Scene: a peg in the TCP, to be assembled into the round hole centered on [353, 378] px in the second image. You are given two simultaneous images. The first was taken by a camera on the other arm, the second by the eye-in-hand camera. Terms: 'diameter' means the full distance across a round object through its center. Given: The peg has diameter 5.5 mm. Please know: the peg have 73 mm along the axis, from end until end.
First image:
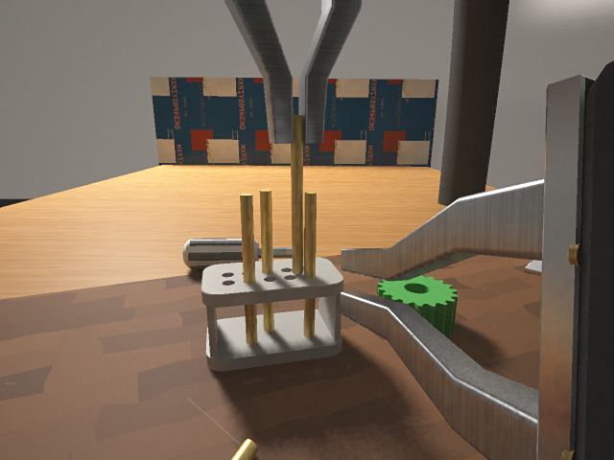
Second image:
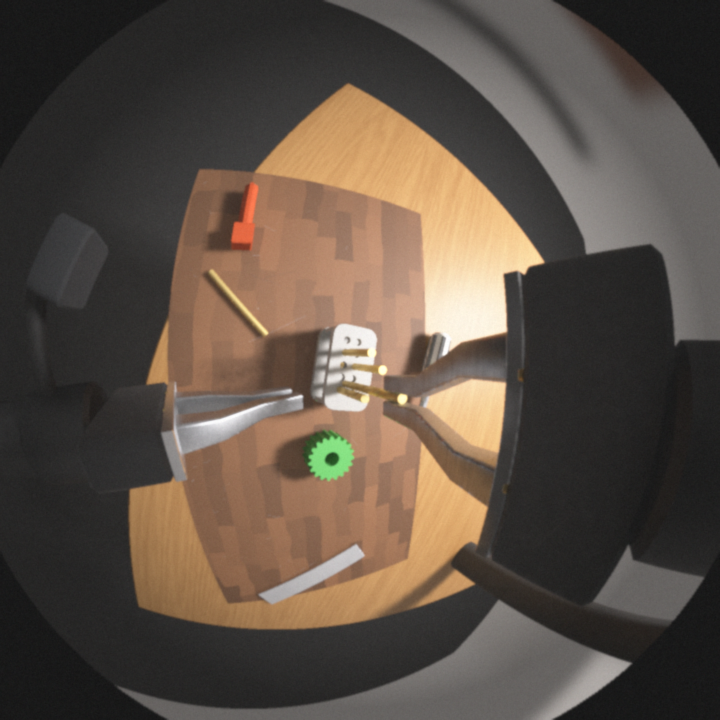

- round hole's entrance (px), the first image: (286, 270)
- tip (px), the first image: (297, 271)
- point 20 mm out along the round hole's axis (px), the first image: (286, 231)
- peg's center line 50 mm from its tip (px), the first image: (296, 168)
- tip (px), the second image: (345, 383)
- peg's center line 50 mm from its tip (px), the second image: (379, 392)
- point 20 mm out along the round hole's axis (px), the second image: (365, 381)
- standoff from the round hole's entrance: 1.3 mm
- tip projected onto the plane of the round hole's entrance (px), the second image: (344, 383)
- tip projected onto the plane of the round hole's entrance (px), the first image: (297, 274)
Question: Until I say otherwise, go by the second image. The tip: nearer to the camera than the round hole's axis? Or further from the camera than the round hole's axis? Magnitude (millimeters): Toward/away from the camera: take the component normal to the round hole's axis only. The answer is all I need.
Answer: nearer, 6.0 mm
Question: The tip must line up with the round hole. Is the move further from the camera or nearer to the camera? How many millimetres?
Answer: further, 6.0 mm
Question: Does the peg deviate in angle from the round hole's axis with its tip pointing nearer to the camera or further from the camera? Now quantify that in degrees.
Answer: 0°
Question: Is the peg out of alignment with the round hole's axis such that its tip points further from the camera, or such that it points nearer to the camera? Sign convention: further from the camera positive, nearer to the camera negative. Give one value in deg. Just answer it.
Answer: 0
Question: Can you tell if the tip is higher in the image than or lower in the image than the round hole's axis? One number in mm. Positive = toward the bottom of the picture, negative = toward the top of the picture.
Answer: 5.1
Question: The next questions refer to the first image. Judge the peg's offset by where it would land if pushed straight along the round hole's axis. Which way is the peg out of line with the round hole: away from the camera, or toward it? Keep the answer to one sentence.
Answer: It is out of line toward the camera.
